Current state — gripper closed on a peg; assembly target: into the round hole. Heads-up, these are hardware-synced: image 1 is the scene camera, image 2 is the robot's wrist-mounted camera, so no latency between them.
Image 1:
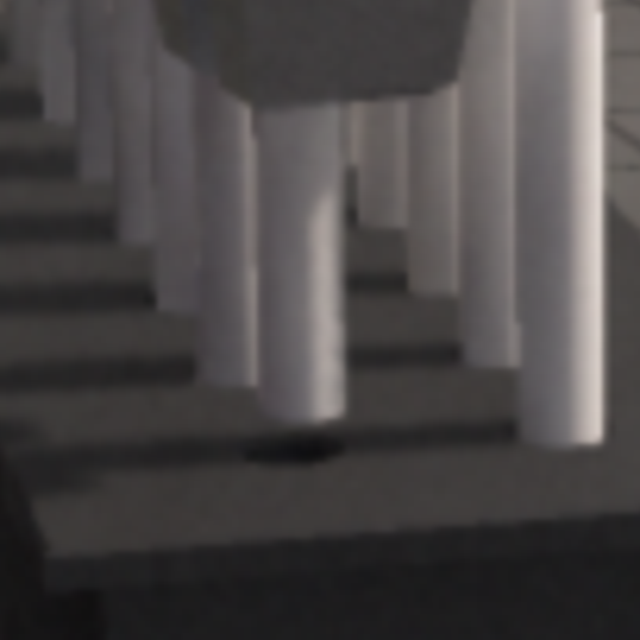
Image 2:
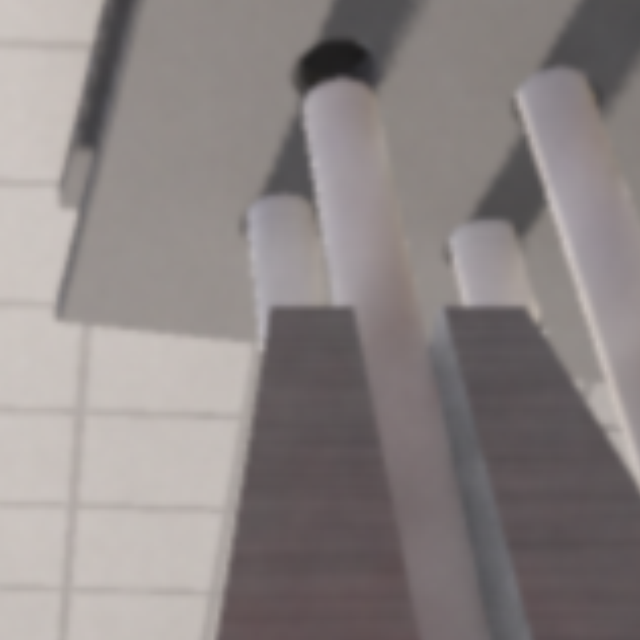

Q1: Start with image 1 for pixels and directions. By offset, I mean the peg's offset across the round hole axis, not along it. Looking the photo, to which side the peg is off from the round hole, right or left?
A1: Right
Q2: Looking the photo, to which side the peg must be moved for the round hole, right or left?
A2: Left
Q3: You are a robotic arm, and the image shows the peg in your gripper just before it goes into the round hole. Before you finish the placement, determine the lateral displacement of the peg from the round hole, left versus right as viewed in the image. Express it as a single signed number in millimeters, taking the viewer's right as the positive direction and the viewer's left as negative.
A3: +0.8 mm
